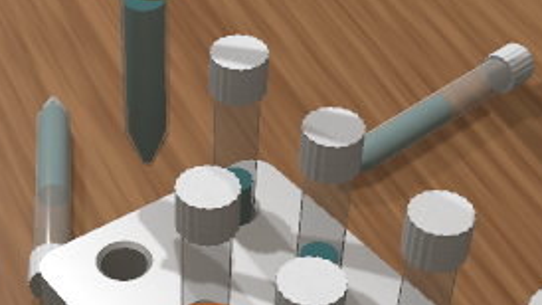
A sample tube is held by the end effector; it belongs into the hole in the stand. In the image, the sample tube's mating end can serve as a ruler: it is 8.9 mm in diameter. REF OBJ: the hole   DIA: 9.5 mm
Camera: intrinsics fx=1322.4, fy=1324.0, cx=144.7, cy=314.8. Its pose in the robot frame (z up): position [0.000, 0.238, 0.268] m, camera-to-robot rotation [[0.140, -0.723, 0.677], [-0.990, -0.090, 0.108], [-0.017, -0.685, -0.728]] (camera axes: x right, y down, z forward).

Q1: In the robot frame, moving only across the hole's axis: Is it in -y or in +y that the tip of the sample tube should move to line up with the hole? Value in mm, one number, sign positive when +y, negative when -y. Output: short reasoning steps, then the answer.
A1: Move right ≈ -5.3 mm, along [0.16, -0.99, 0.00]
Move away from the camera ≈ -17.1 mm, along [0.99, 0.16, 0.00]
y: -5.3 × -0.99 + -17.1 × 0.16 = 2.5 mm
Final answer: +2.5

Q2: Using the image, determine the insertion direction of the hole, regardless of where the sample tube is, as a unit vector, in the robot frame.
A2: [0.00, 0.00, -1.00]

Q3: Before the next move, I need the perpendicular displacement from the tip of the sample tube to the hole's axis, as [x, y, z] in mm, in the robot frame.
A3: [-17.8, 2.4, 0.0]

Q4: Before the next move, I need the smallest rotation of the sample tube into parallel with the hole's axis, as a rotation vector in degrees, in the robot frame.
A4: [0, 0, 0]

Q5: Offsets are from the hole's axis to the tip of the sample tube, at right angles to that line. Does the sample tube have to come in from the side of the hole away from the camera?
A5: Yes

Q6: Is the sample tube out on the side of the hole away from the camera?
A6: Yes
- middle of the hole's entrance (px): (124, 260)
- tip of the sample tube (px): (147, 162)
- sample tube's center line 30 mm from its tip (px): (144, 38)
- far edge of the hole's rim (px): (123, 244)
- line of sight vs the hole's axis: 46°
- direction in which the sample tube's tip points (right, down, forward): [0.02, 0.68, 0.73]
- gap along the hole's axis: 10.8 mm
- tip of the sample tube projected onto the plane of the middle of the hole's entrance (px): (148, 202)
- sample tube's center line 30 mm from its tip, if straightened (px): (145, 38)
